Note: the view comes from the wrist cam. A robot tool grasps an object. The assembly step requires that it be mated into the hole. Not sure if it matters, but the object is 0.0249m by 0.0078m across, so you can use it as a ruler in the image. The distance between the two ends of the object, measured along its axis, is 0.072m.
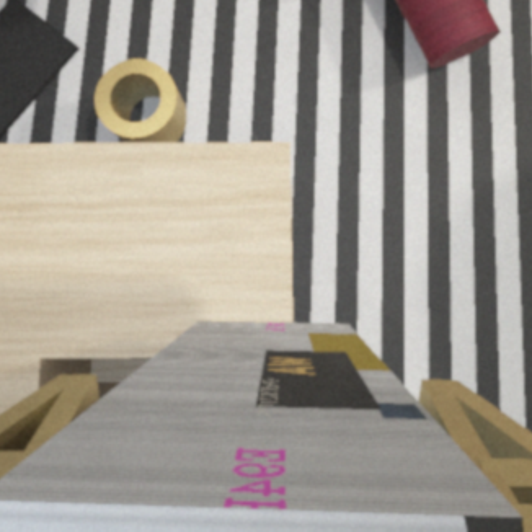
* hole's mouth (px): (115, 390)
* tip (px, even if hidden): (272, 346)
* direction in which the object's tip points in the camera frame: [0.04, 0.19, 0.98]
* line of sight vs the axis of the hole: 18°
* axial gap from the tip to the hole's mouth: 12.5 mm
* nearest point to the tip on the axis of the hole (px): (96, 408)
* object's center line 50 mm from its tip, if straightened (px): (285, 447)
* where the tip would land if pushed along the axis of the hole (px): (271, 335)
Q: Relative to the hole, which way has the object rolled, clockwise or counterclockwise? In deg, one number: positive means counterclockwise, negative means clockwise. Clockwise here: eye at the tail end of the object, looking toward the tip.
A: -1
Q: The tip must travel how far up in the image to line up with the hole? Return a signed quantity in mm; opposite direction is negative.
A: -9.6
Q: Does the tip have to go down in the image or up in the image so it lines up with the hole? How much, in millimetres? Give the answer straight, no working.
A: down, 9.6 mm
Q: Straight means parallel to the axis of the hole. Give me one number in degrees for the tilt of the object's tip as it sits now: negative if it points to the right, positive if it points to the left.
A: -2°
